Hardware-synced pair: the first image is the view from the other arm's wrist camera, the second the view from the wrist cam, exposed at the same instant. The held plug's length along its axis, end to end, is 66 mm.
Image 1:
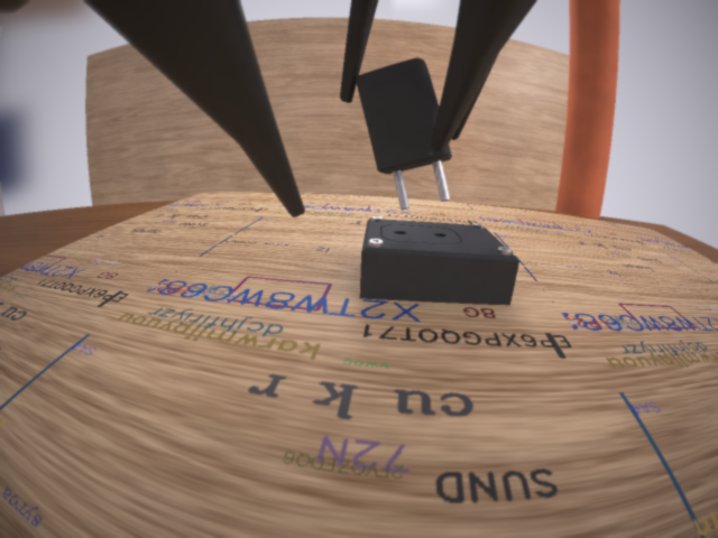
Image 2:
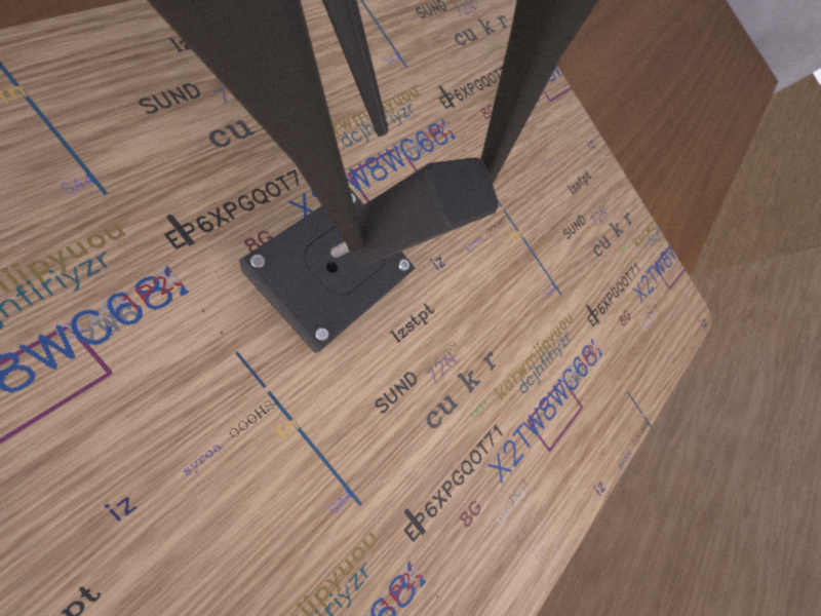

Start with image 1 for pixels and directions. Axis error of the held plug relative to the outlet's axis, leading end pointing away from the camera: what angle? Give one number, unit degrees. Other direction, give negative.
-11
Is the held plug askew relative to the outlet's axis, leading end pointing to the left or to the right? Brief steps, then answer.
Leading end at (425, 205)
50 mm back along its center line: (400, 102)
If it were straight, that would be at (432, 95)
The difference has a component of 32.4 px to the left
At about 2.22 px/mm, that's 32.4 / 2.22 = 14.6 mm
Its tail end leans asin(14.6 / 50) = 17° that way, so its leading end points to the right
Answer: right
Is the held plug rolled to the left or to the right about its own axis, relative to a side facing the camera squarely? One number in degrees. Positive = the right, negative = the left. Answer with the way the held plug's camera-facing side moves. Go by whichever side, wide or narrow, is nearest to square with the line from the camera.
-9
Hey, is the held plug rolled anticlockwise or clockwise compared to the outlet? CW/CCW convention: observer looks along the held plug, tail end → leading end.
clockwise
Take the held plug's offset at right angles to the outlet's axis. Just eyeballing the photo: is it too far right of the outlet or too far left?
It's too far right.
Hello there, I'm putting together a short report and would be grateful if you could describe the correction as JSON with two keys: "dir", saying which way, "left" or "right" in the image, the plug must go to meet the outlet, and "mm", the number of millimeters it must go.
{"dir": "left", "mm": 1.2}
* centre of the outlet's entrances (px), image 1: (420, 233)
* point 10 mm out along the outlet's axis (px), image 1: (422, 212)
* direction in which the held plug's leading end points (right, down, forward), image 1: [0.22, 0.97, 0.13]
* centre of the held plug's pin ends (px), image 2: (351, 247)
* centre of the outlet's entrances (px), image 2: (347, 255)
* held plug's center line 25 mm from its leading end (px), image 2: (385, 230)
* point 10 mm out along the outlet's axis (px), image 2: (351, 249)
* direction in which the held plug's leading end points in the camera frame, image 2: [-0.67, 0.15, 0.72]
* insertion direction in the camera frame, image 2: [-0.38, 0.16, 0.91]
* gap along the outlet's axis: 13.7 mm
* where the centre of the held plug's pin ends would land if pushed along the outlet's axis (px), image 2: (345, 256)
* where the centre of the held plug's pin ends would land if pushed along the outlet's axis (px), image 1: (422, 233)
